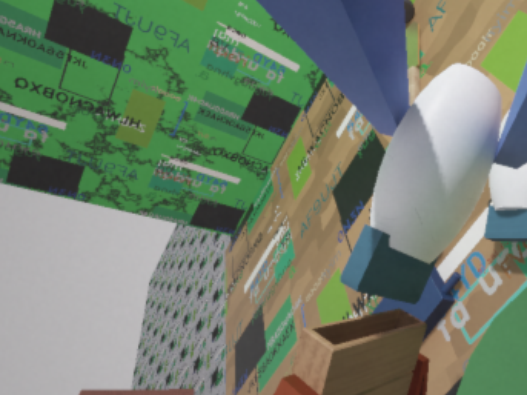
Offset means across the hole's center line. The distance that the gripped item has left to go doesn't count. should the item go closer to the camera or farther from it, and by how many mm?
closer to the camera, 13 mm
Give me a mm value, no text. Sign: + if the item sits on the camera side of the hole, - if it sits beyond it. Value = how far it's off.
-13
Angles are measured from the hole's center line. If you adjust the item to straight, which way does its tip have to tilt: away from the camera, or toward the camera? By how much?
Away from the camera, 12 degrees
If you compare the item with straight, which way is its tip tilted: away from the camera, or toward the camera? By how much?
Toward the camera, 12 degrees
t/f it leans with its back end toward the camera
false
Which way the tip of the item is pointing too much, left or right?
It points too much to the left.
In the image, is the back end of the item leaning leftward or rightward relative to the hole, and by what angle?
Rightward, 9°
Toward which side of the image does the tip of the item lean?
Left
